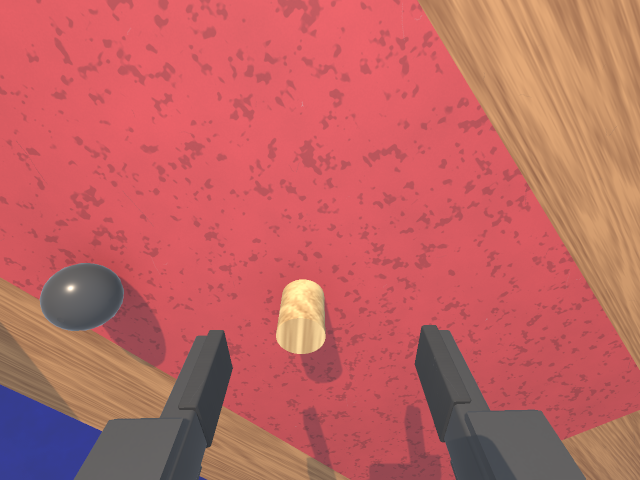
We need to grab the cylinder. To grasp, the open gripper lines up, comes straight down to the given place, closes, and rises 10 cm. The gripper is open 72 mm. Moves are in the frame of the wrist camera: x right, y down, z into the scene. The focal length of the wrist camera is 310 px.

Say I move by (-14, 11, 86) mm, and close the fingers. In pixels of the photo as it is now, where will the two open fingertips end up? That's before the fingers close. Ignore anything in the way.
(245, 320) and (354, 317)

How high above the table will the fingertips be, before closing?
10 mm

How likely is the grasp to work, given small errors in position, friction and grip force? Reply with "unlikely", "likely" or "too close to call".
likely
